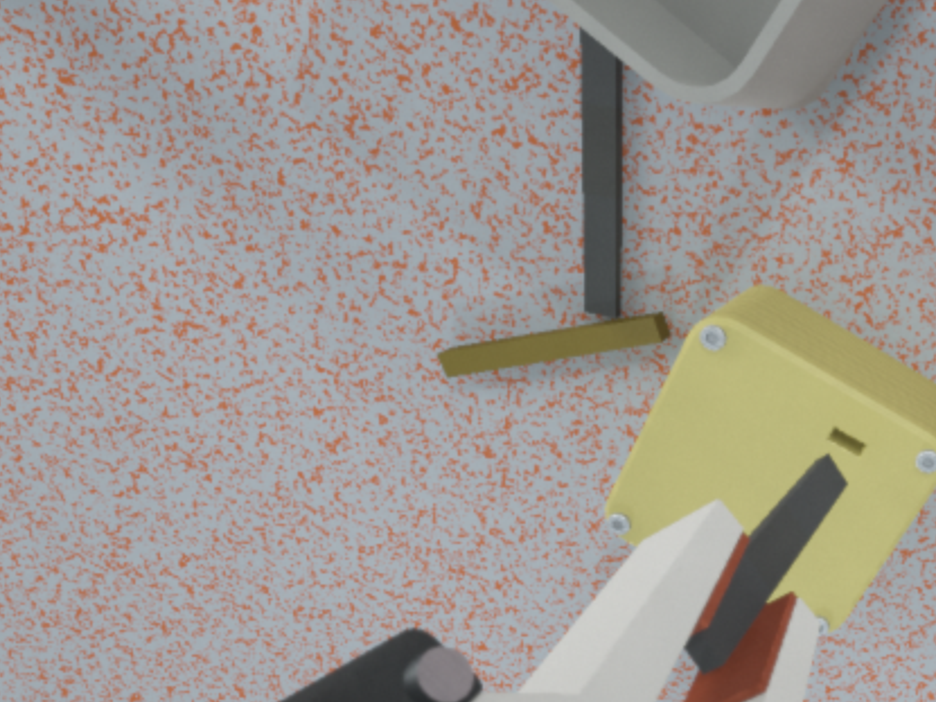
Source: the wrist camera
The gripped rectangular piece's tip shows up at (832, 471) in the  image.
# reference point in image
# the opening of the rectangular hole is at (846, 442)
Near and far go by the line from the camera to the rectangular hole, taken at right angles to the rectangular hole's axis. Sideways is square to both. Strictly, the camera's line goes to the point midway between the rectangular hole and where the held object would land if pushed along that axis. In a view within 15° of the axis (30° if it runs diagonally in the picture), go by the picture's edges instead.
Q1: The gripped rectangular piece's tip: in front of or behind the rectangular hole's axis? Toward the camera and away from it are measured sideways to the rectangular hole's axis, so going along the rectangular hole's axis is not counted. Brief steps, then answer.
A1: Tip at (832, 471), rectangular hole at (846, 442)
Gap along the axis ≈ 10.0 mm
Pushed straight in, it lands at (840, 454)
Its miss has a component of 13.5 px away from the viewer
Scale that way ≈ 3.82 px/mm
Offset = 13.5 / 3.82 = 3.5 mm
=> behind

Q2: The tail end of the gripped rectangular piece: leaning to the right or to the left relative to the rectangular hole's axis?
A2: left

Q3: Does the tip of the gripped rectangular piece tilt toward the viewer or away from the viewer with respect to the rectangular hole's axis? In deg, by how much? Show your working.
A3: If it were straight, the gripped rectangular piece would be seen about 27° from end-on
It's seen about 24° from end-on
Its tail end leans 27 - 24 = 3° toward the viewer, so its tip points away from the viewer
=> away, 3 deg

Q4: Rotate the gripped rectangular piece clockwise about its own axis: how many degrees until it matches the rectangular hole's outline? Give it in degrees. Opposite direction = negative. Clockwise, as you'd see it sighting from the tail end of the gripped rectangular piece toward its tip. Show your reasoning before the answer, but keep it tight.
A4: Across its tip, its midline runs from (822, 456) to (842, 487)
Matched to the rectangular hole, that would run from (816, 461) to (848, 481)
So it's rolled about 28° clockwise
=> -28
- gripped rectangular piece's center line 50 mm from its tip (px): (755, 570)
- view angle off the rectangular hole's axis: 25 deg
